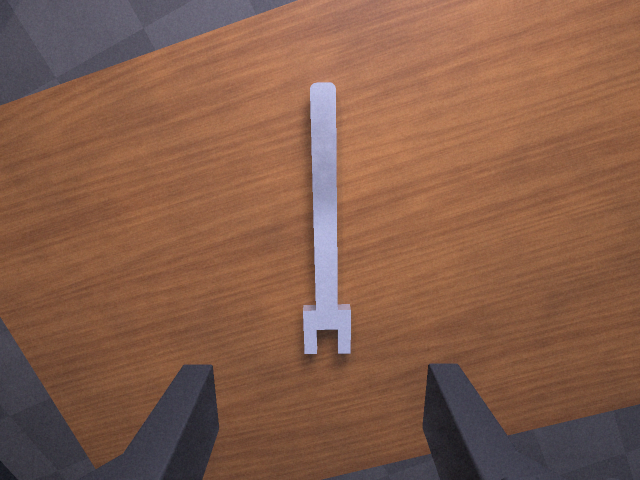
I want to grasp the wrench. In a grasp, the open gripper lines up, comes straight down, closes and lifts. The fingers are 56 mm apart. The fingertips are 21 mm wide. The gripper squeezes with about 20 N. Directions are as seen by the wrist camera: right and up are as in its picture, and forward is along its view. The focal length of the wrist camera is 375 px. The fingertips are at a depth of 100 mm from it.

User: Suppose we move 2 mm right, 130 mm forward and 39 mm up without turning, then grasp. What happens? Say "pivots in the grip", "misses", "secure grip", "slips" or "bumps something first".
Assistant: secure grip
